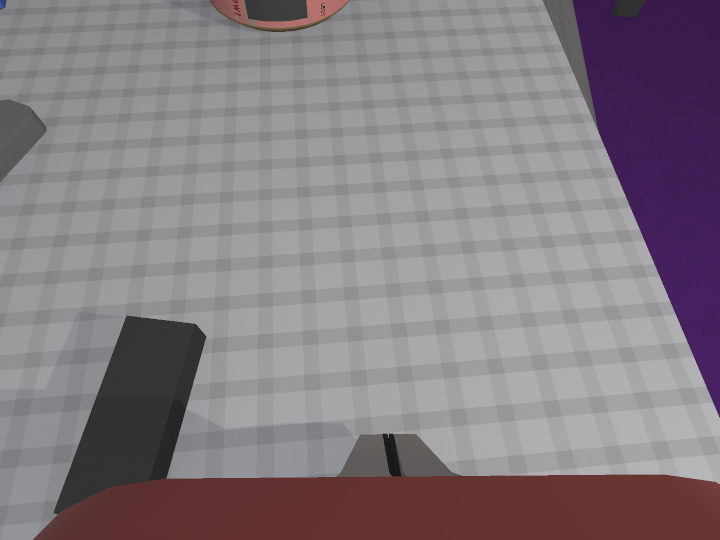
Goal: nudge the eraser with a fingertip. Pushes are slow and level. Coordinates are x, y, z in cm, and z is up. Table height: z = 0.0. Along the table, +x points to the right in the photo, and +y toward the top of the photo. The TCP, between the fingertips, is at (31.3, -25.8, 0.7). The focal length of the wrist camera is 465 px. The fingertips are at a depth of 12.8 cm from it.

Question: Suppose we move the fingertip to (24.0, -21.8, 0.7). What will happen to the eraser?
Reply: It slides, and turns counterclockwise by about 40° (seen from above).

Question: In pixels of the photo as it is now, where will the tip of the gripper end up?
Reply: (149, 324)

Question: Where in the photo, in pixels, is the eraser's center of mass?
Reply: (139, 413)

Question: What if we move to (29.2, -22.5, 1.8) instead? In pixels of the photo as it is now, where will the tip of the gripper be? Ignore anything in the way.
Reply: (316, 334)

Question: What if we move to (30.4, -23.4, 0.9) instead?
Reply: (358, 374)
